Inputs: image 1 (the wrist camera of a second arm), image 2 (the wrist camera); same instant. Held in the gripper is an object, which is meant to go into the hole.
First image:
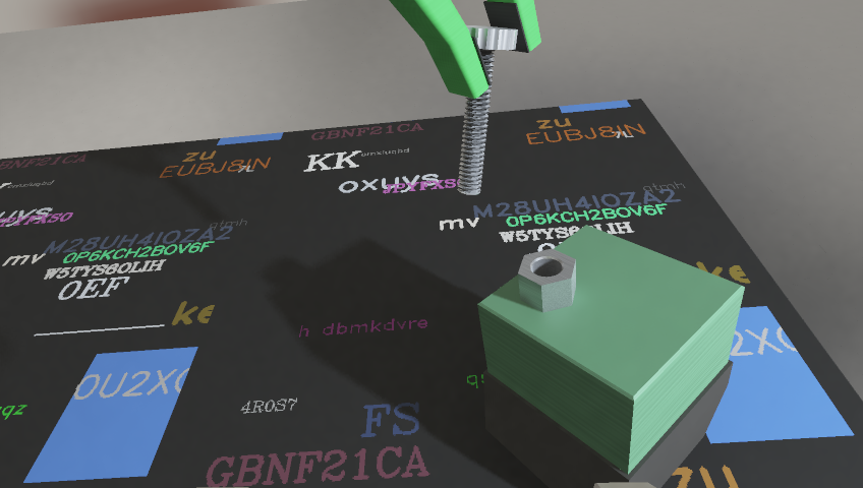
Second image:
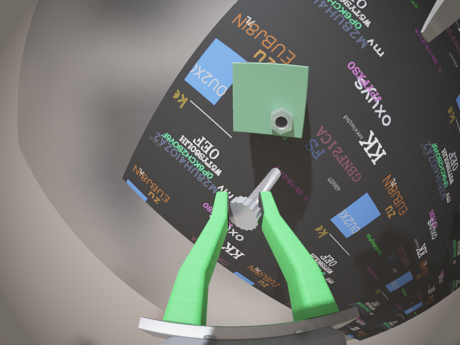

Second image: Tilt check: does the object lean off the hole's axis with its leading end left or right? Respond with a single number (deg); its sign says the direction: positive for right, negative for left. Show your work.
Leading end at (275, 172)
50 mm back along its center line: (250, 204)
If it were straight, that would be at (270, 210)
The difference has a component of 20.7 px left
At about 1.44 px/mm, that's 20.7 / 1.44 = 14.4 mm
Its tail end leans asin(14.4 / 50) = 17° that way, so its leading end points right
=> 17

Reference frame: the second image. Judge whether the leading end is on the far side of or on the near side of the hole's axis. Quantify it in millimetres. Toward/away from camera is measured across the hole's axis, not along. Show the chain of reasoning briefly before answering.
The second image: leading end at (275, 172), hole at (281, 122)
The first image: leading end at (468, 191), hole at (546, 266)
Let g be the gap along the axis, d the offset away from the second image's camera, and s the offset to the right in the second image
s ≈ -0.9 mm
In the second image it looks 44.5 mm out along the axis: 0.28 g + 0.96 d + 0.01 s = 44.5
In the first image it looks 32.4 mm out along the axis: 0.78 g + 0.41 d - 0.47 s = 32.4
Solving: g = 19.6 mm, d = 40.6 mm
=> Far side, 40.6 mm

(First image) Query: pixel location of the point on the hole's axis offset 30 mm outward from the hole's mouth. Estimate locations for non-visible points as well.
(543, 199)

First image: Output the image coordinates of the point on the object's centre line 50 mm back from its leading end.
(481, 66)

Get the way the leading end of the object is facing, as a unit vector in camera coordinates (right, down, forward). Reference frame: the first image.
[-0.06, 0.91, 0.42]

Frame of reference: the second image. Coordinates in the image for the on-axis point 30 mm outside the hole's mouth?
(280, 133)

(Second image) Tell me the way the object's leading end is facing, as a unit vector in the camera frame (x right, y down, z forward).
[0.53, -0.45, 0.72]

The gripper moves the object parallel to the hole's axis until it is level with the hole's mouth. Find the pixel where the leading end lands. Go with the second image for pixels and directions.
(277, 162)

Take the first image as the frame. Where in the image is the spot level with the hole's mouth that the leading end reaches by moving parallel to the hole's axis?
(474, 230)

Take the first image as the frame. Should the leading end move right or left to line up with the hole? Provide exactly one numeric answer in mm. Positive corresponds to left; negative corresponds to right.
-27.7

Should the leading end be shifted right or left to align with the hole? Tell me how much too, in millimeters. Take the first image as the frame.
Right, 27.7 mm
